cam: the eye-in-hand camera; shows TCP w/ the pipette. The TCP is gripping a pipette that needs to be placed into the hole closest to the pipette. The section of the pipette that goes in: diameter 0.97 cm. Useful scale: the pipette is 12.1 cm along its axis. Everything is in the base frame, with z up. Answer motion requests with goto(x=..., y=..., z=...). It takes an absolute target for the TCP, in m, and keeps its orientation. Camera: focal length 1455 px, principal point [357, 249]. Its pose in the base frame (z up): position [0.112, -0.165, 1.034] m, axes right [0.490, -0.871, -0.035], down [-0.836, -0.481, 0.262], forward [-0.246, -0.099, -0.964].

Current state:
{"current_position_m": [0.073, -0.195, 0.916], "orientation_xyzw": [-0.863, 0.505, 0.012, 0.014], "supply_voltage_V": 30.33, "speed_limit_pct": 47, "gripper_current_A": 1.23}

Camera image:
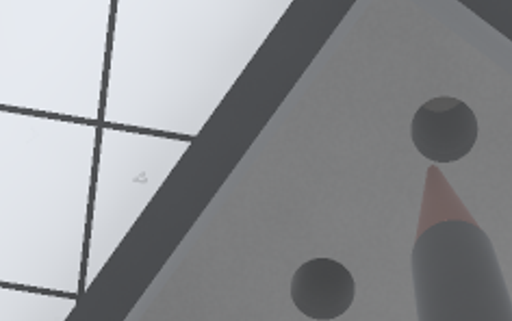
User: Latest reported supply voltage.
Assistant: 30.33 V
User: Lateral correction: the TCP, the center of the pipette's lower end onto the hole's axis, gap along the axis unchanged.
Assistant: goto(x=0.078, y=-0.194, z=0.916)
